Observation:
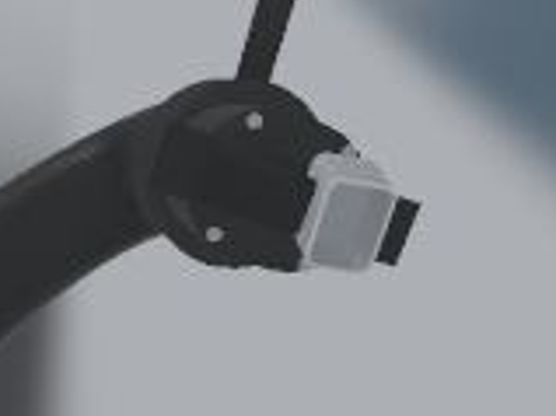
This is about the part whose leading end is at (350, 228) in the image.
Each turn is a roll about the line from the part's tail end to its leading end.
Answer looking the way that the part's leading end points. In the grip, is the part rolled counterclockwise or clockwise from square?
clockwise
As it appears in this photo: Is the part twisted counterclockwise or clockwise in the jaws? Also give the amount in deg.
counterclockwise, 7.9°
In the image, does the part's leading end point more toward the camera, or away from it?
toward
